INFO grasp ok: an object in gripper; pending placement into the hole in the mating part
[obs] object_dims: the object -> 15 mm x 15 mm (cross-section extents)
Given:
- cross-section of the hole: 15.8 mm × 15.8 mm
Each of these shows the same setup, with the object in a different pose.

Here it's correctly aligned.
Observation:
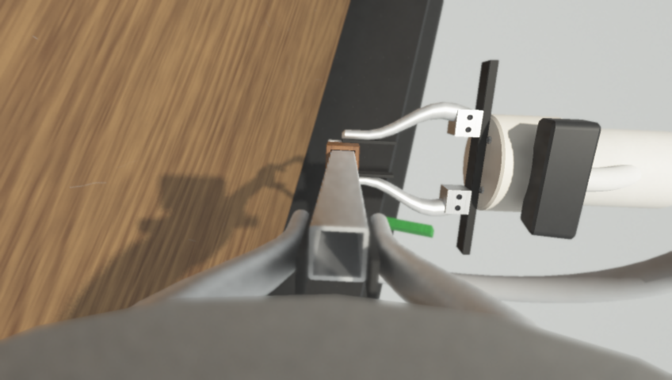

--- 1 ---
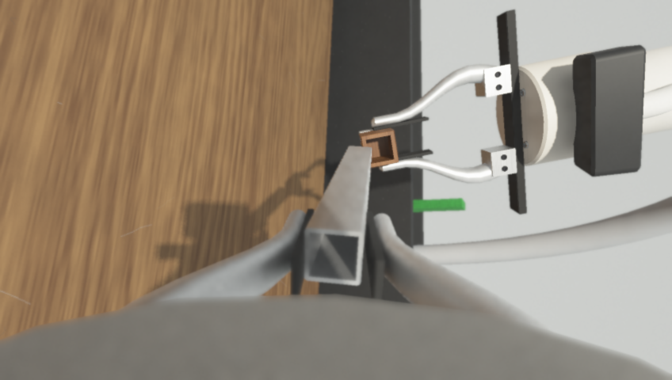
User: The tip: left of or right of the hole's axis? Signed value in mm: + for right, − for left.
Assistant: -13.1
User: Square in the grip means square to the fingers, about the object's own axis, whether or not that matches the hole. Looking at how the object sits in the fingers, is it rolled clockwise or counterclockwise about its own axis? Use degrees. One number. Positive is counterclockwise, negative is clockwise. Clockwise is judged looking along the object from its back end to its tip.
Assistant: 0
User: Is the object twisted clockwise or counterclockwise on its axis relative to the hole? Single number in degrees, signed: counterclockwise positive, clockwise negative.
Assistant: -13
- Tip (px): (359, 158)
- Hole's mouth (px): (380, 149)
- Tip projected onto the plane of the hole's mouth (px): (359, 157)

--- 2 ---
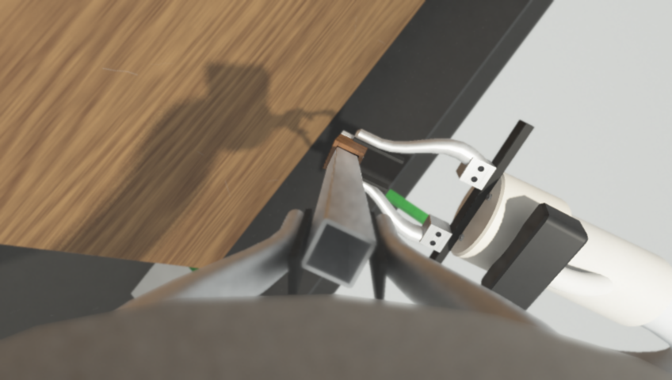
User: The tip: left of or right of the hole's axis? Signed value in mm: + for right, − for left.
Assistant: +0.1
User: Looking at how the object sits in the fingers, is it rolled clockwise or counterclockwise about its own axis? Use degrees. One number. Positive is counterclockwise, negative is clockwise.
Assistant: -24
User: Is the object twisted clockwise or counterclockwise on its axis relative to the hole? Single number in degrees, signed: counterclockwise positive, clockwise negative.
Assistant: -2
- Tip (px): (342, 162)
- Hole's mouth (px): (343, 161)
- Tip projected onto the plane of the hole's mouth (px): (343, 160)

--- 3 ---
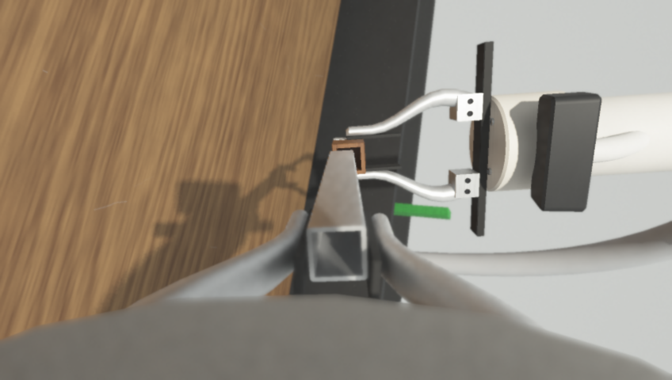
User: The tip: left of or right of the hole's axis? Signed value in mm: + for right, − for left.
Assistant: -4.4
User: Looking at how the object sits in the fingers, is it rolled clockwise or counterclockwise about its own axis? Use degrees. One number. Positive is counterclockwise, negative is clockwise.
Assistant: +5
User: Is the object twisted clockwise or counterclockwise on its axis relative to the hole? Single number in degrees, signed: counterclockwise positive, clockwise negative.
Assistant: -1
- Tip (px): (342, 162)
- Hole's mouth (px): (349, 159)
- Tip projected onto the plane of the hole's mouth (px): (342, 160)

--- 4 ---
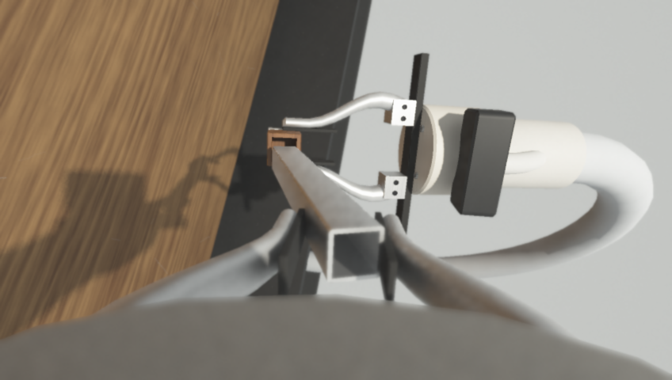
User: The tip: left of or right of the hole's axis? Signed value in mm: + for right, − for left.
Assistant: -0.2
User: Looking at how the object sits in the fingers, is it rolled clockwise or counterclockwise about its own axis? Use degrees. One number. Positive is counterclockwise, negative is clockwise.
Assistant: 0
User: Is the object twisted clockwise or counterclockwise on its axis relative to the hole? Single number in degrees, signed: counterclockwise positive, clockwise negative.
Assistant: +1
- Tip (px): (284, 158)
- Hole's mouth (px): (284, 150)
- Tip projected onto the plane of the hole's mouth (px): (284, 156)

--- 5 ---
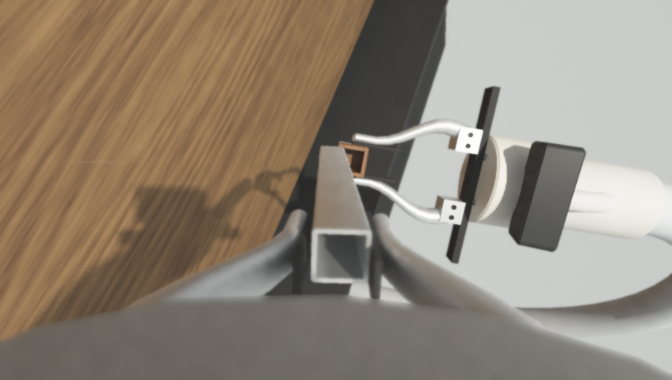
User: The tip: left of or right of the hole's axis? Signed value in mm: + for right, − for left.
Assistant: -13.2
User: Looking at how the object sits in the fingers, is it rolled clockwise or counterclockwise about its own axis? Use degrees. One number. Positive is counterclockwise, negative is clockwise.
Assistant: 0
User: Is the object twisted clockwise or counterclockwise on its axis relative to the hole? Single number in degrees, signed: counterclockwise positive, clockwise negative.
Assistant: +7
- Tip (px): (331, 158)
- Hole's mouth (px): (351, 160)
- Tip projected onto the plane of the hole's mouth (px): (332, 155)
